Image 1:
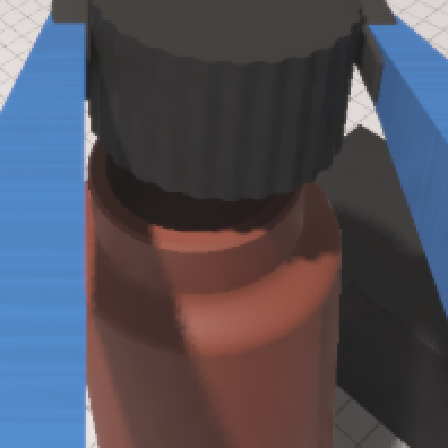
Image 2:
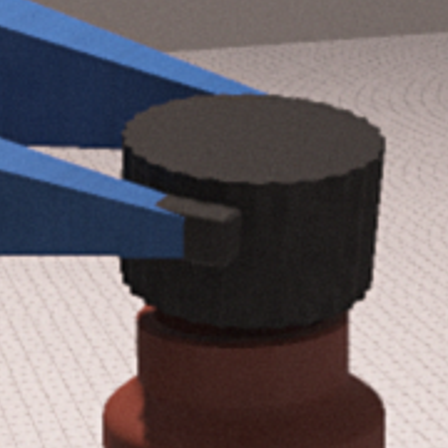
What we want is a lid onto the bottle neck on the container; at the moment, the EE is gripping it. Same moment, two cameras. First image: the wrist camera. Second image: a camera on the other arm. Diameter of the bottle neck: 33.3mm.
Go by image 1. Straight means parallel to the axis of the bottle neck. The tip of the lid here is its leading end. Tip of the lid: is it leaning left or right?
Left.

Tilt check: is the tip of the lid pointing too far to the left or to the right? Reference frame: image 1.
left

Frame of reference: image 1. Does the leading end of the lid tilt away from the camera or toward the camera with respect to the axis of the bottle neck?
toward

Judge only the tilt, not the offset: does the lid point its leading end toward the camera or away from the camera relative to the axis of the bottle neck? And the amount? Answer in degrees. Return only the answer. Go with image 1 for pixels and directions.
toward, 7°

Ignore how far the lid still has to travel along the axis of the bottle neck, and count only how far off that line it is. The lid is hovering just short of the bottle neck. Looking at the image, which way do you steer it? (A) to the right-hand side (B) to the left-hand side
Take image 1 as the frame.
B

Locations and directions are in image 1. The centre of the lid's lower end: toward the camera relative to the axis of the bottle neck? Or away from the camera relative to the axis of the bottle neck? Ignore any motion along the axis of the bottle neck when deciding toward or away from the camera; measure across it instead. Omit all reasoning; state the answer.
away

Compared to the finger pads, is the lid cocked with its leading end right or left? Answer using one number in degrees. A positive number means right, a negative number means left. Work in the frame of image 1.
0
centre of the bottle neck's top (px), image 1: (193, 161)
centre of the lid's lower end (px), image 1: (213, 114)
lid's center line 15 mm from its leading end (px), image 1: (220, 30)
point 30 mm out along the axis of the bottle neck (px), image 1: (182, 6)
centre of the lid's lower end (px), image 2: (245, 273)
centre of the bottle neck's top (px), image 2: (241, 311)
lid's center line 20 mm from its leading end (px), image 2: (252, 148)
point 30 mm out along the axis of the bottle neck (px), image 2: (240, 118)
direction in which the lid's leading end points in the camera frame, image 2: [0.00, 0.86, 0.51]
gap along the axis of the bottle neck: 7 mm
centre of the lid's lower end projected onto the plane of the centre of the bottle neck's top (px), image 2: (245, 319)
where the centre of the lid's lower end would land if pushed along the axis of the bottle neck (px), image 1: (215, 148)
